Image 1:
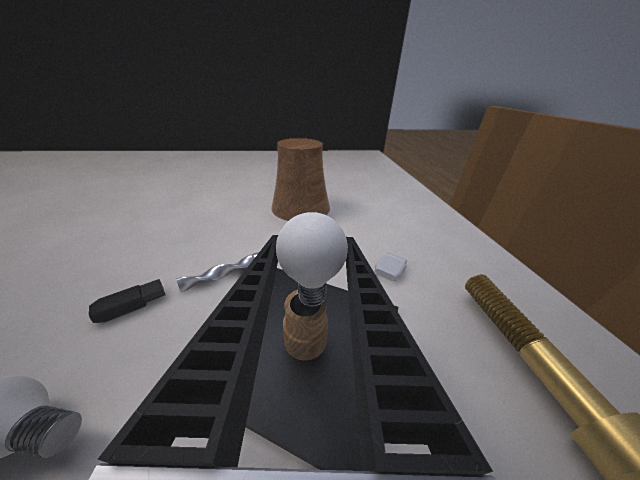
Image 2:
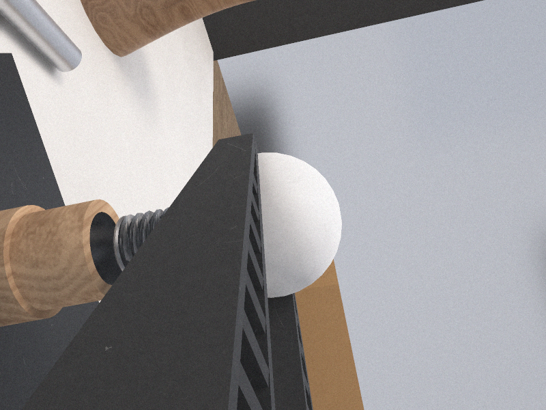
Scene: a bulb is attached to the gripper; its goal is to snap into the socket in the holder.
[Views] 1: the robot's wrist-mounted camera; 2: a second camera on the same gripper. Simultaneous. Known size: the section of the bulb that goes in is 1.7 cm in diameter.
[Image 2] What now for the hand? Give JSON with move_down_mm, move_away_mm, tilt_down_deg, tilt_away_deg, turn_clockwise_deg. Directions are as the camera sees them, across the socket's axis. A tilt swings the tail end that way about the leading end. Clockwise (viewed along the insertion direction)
{"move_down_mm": -0.6, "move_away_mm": -5.3, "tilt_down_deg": -2, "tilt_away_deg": 4, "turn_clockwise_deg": 0}
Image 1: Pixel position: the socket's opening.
(305,303)
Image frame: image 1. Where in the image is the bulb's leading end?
(312,295)
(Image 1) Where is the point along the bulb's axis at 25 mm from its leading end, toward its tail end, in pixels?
(312,266)
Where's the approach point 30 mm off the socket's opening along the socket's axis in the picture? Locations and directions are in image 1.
(305,265)
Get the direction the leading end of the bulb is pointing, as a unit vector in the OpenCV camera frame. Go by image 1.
[-0.02, 0.78, 0.63]
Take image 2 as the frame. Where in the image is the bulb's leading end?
(127,246)
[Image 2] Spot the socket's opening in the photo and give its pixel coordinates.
(108,248)
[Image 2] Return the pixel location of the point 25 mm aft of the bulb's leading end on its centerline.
(218,232)
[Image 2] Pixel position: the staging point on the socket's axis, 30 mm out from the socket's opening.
(223,226)
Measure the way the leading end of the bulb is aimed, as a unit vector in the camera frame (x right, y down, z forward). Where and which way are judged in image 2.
[-0.97, 0.16, 0.15]
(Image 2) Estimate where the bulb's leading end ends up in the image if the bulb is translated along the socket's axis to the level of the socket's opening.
(117,248)
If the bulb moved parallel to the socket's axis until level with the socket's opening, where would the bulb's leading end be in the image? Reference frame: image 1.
(312,299)
